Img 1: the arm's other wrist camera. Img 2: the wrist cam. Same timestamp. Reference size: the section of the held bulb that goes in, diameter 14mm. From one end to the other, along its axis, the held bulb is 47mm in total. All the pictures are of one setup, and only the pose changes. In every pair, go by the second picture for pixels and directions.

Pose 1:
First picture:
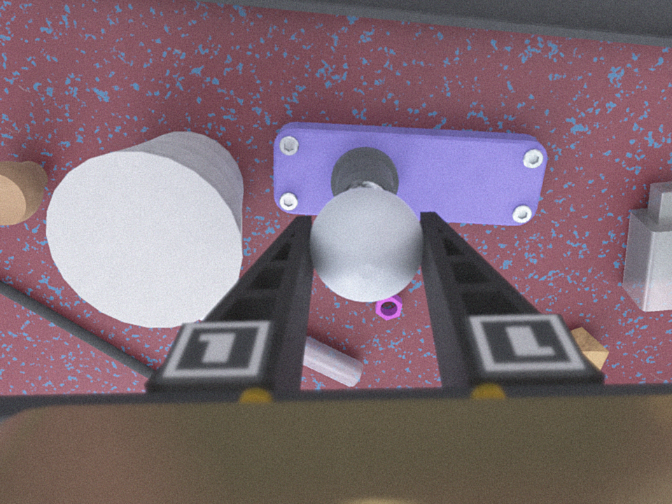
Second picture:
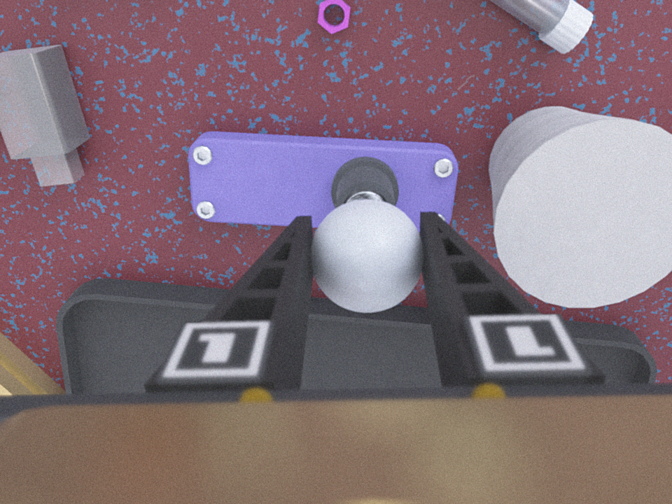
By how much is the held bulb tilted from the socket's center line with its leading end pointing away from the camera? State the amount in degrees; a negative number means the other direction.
0.0
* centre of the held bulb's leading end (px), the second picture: [365, 210]
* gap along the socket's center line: 0 mm

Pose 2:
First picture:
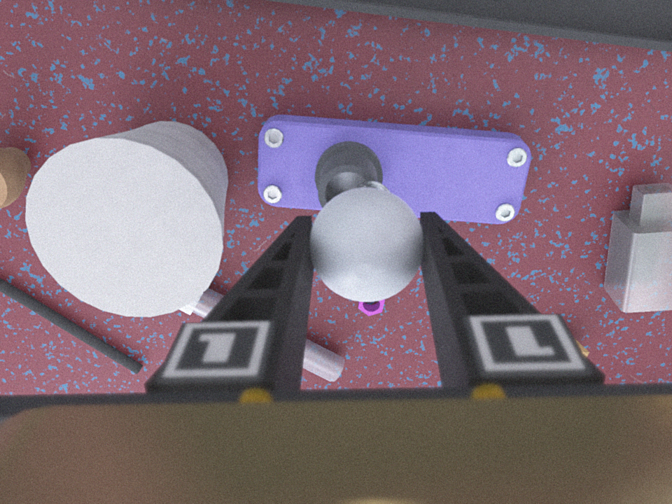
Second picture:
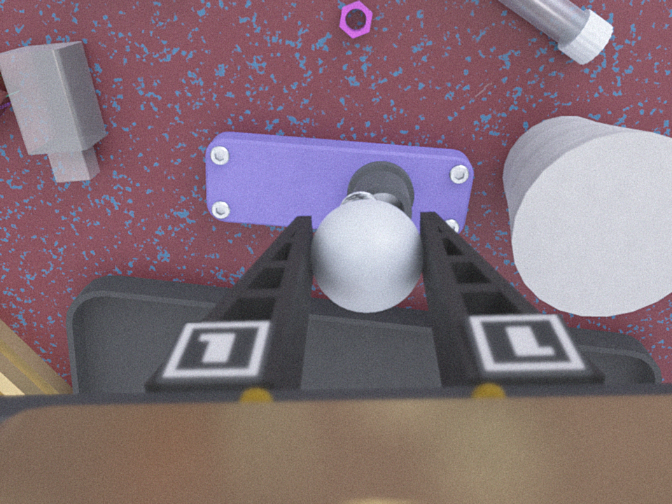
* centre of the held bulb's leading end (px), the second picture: [360, 210]
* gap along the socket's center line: 1 mm

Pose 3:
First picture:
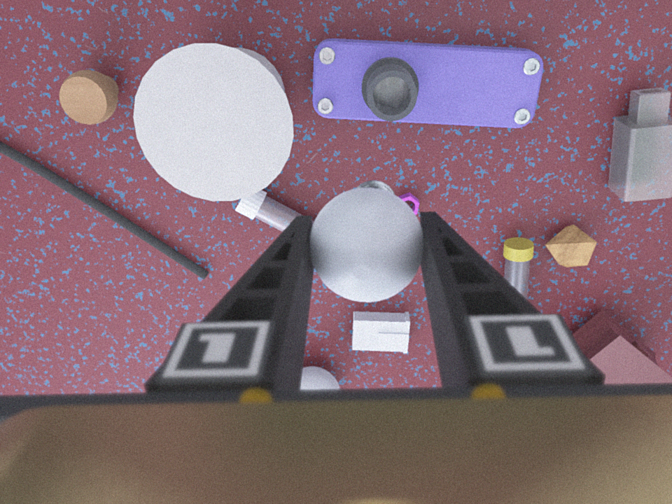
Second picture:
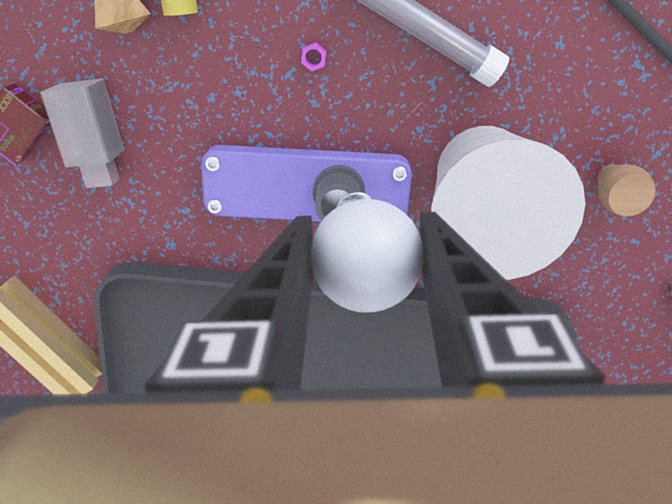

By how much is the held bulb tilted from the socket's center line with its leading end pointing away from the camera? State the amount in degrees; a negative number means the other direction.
+0.9
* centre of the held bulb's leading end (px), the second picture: [356, 211]
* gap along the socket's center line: 55 mm

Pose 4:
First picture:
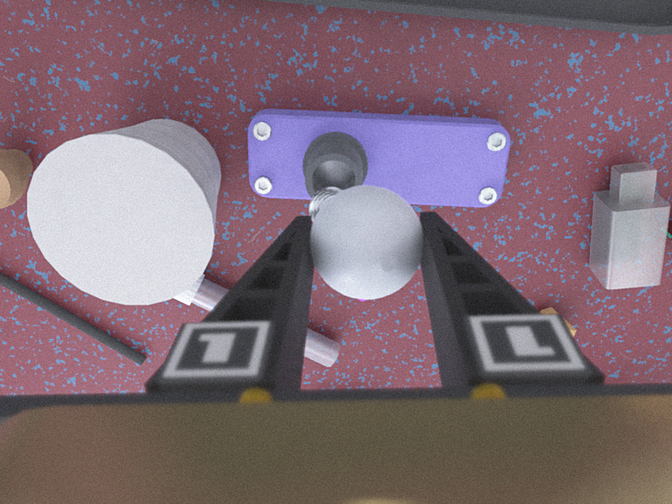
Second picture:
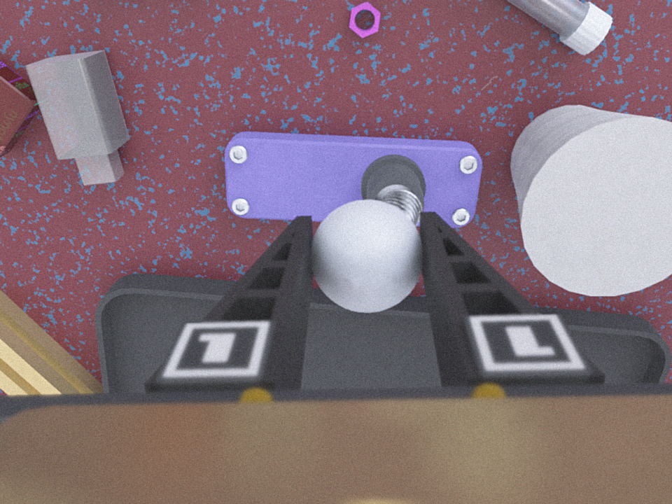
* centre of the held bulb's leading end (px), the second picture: [402, 208]
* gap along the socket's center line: 12 mm
